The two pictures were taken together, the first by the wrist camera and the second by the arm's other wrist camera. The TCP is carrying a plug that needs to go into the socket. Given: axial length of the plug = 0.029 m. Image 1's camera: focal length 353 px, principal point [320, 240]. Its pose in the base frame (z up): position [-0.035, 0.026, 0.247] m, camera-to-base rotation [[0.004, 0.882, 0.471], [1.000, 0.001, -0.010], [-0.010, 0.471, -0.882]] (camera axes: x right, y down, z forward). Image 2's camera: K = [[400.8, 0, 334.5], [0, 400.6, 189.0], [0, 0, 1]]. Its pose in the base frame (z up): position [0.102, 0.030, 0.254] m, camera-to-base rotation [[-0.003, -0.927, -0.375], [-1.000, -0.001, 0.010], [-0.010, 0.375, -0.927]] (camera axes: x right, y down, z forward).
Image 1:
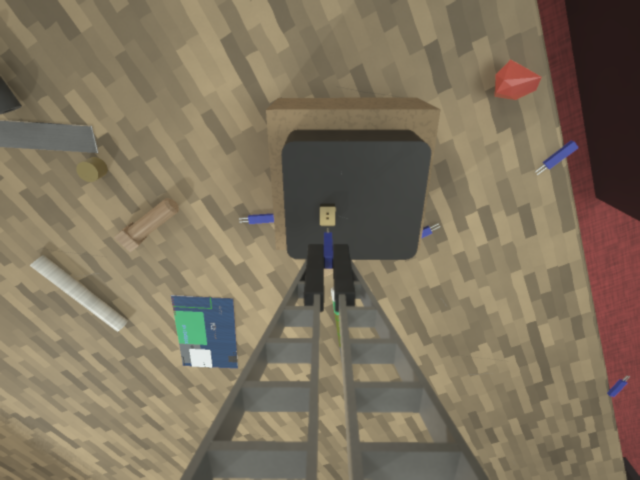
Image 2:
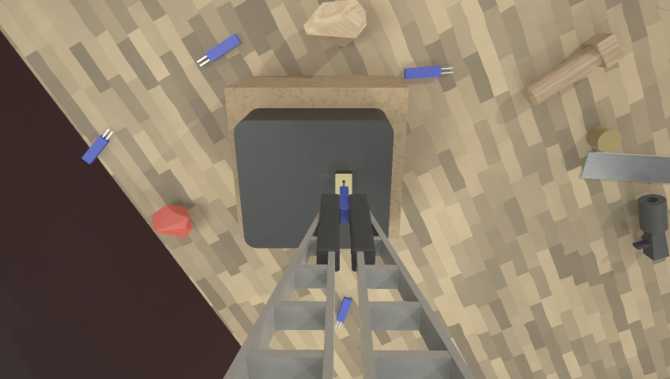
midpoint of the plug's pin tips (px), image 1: [327, 230]
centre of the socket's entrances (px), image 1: [327, 216]
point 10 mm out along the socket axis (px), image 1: [327, 224]
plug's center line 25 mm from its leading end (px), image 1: [328, 258]
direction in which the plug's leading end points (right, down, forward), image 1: [0.01, -0.47, 0.88]
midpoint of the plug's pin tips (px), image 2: [343, 186]
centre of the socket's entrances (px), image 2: [343, 184]
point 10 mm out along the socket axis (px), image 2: [343, 192]
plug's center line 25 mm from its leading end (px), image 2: [344, 211]
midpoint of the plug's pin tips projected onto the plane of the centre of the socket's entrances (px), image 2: [343, 177]
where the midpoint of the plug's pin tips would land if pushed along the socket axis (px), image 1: [327, 221]
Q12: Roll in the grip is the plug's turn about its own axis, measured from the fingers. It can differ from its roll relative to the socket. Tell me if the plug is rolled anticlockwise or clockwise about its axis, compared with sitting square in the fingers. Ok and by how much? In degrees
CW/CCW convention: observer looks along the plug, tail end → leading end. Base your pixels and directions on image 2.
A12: Can't tell exactly from this view: somewhere between 9° clockwise and 26° anticlockwise. I'd look again from closer, or from another side.
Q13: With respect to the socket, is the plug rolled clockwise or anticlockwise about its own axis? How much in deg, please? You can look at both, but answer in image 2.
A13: Can't tell exactly from this view: probably between 5° clockwise and 30° anticlockwise. A closer look or another angle would help.
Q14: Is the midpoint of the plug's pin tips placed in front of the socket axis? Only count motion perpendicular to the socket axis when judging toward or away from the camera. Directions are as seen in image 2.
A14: yes
